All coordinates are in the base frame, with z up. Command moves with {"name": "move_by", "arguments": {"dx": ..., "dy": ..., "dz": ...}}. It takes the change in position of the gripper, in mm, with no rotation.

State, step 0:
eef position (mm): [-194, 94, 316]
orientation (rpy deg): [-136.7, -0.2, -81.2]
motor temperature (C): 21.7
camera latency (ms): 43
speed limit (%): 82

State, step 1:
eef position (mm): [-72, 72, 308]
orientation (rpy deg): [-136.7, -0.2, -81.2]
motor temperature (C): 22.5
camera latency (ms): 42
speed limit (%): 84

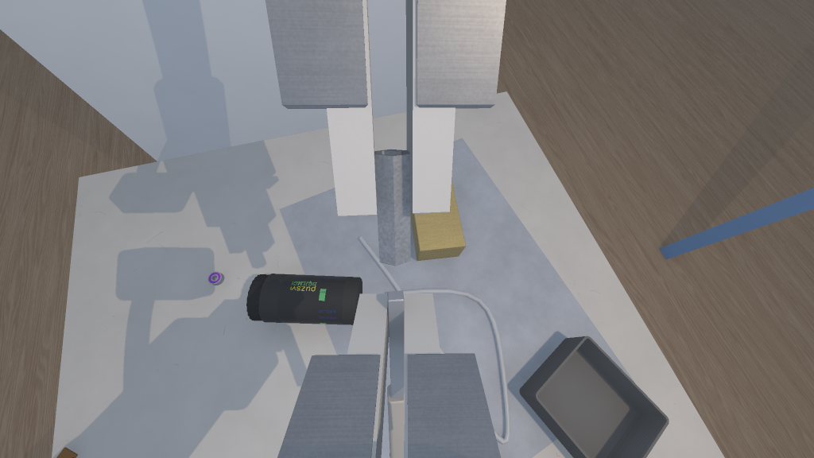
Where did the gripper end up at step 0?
[-194, 94, 316]
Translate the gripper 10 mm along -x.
{"name": "move_by", "arguments": {"dx": -10, "dy": 0, "dz": 0}}
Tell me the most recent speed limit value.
84%
